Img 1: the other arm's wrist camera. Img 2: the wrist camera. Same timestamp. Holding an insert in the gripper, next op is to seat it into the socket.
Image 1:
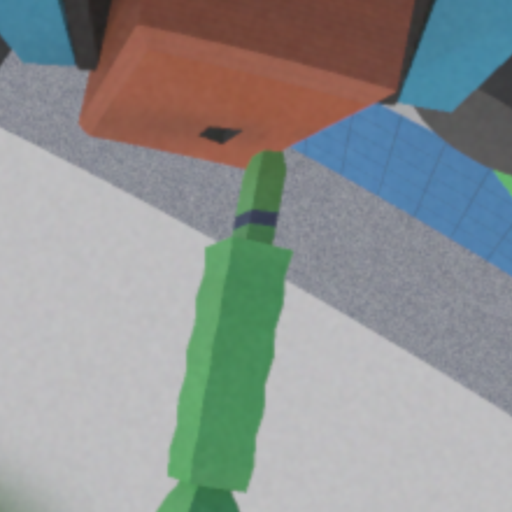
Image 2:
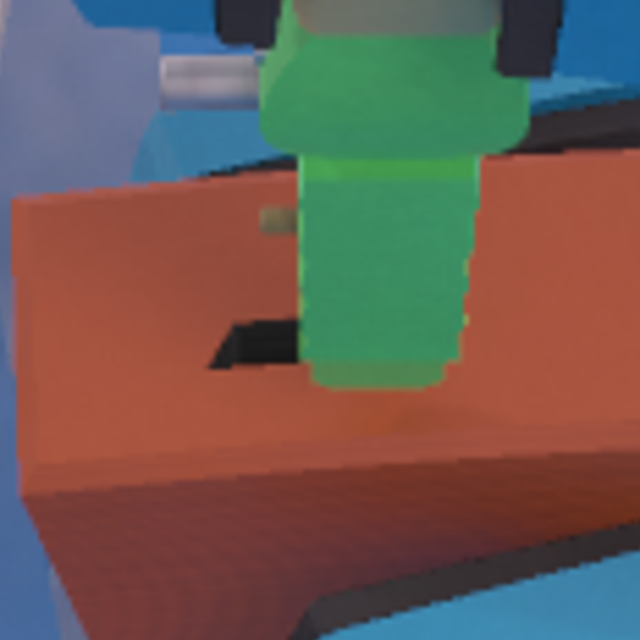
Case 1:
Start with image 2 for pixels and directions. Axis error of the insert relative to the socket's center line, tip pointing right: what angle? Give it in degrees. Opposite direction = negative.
-3
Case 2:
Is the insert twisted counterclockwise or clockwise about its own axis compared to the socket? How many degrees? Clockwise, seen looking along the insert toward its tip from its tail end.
clockwise, 3 deg
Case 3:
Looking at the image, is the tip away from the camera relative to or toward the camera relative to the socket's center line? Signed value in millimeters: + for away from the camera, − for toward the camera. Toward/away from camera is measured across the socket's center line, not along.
-3.6
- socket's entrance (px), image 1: [218, 134]
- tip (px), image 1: [265, 155]
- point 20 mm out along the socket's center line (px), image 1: [173, 356]
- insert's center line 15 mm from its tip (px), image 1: [233, 328]
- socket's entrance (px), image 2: [280, 341]
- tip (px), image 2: [376, 376]
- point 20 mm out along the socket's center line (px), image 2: [250, 176]
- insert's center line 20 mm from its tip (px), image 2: [385, 211]
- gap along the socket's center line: 1.9 mm
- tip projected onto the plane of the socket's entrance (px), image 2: [378, 389]
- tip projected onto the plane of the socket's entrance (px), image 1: [270, 133]
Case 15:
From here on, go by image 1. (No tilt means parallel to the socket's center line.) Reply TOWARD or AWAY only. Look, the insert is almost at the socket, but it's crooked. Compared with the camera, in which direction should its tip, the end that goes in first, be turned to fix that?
TOWARD
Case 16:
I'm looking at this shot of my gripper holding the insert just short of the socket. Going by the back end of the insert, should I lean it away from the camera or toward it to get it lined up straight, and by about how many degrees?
Away from the camera, 3°
